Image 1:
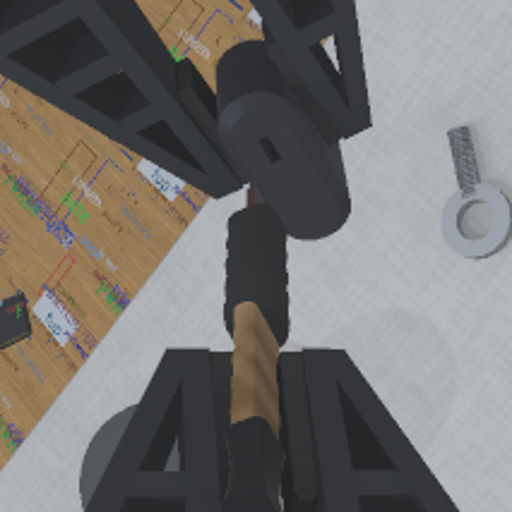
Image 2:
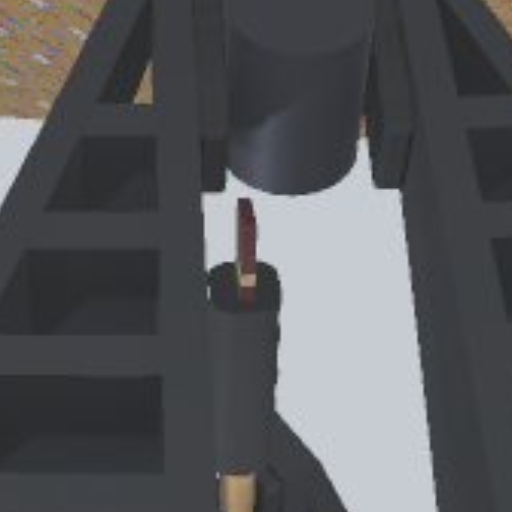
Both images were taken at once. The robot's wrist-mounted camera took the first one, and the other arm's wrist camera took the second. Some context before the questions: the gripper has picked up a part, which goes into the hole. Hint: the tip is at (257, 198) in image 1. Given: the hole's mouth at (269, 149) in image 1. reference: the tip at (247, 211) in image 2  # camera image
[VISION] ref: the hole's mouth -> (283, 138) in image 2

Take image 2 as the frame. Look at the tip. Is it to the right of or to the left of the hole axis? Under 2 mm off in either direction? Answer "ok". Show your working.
Tip at (247, 211), hole at (283, 138)
Gap along the axis ≈ 8.8 mm
Pushed straight in, it lands at (252, 136)
Its miss has a component of 31.4 px to the left
Scale that way ≈ 12.63 px/mm
Offset = 31.4 / 12.63 = 2.5 mm
Answer: left

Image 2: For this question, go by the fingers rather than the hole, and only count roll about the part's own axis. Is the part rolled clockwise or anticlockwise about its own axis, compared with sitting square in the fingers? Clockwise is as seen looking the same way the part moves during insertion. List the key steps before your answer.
Across its tip, its midline runs from (239, 211) to (254, 210)
Square in the fingers, that would run from (241, 214) to (253, 208)
So it's rolled about 28° anticlockwise
Answer: anticlockwise

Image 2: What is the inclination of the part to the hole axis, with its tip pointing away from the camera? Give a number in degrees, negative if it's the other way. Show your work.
Tip at (247, 211)
30 mm back along its center line: (238, 452)
If it were straight, that would be at (230, 420)
The difference has a component of 33.5 px nearer to the camera
At about 8.39 px/mm, that's 33.5 / 8.39 = 4.0 mm
Its rear end leans asin(4.0 / 30) = 8° that way, so its tip points further from the camera
Answer: 8

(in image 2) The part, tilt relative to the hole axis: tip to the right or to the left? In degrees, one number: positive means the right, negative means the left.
-2

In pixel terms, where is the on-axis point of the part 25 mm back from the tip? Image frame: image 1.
(256, 305)

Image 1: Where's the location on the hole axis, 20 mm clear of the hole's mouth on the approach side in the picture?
(279, 242)

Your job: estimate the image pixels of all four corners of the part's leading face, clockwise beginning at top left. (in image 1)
(246, 187), (255, 184), (267, 208), (259, 212)

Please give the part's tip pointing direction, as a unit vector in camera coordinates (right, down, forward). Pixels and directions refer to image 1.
[0.09, -0.39, 0.91]

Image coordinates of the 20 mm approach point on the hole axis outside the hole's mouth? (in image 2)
(269, 298)

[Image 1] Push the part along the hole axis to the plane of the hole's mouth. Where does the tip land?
(253, 159)

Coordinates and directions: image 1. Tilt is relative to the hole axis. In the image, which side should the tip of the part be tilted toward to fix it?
Left

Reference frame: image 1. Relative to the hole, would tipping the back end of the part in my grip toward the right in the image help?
Yes
